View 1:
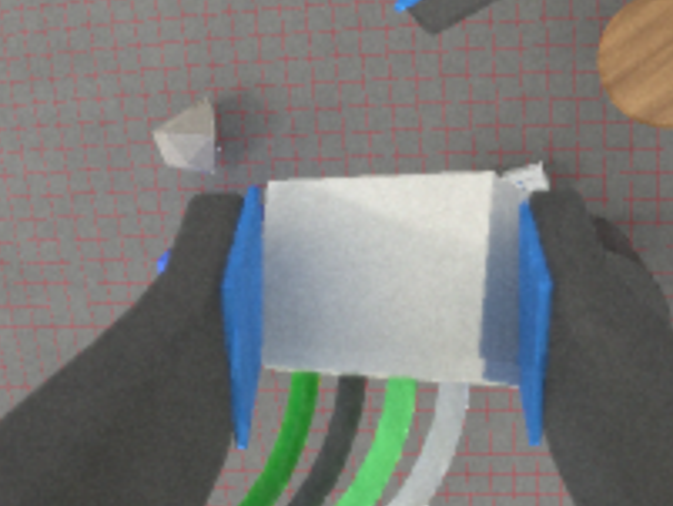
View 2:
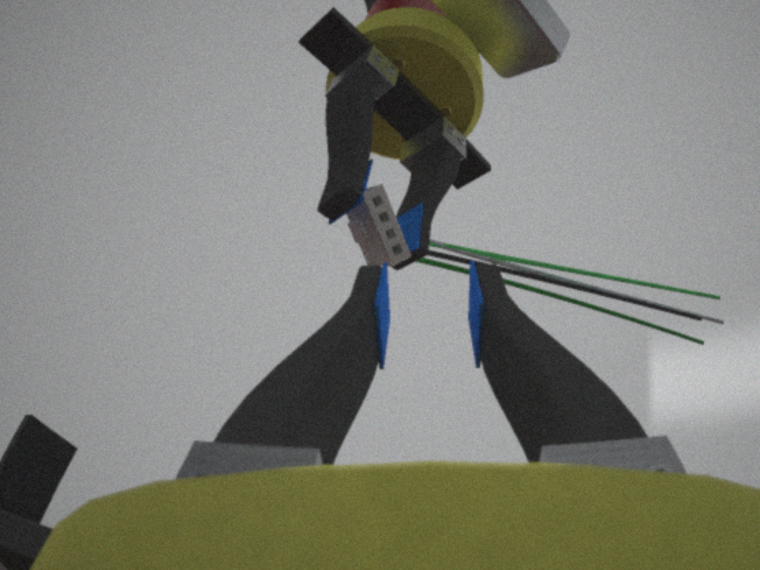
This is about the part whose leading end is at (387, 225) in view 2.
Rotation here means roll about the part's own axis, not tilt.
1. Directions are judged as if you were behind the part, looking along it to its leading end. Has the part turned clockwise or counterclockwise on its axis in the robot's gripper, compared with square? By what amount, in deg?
32° counterclockwise
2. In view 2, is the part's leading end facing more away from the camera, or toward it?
Toward
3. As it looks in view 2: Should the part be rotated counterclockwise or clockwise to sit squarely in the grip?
Counterclockwise
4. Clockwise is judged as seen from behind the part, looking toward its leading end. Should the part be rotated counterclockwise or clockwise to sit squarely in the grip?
Clockwise
